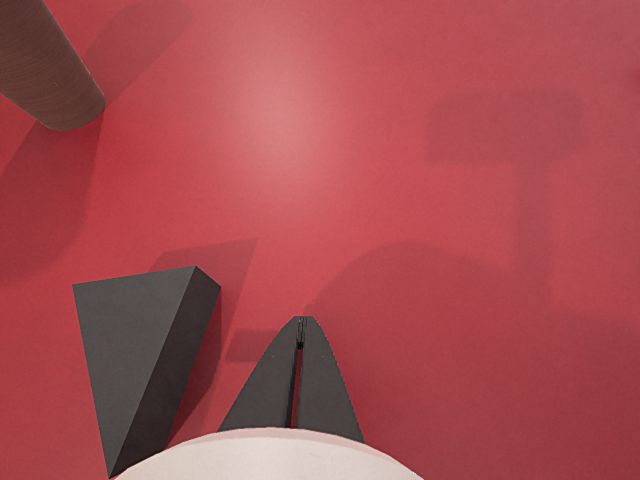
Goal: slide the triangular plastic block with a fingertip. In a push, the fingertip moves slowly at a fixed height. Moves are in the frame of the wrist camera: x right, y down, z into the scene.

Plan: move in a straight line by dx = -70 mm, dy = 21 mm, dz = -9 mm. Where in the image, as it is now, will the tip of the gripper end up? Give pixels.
(149, 370)

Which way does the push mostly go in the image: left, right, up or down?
left

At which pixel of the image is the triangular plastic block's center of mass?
(151, 335)

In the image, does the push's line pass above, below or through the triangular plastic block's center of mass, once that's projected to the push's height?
Below it

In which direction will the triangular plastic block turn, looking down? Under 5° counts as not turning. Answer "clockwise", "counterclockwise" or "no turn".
clockwise

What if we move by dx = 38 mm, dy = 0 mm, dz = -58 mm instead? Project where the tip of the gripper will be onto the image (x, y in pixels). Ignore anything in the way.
(427, 377)

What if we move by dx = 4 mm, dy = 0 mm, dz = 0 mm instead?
(311, 319)
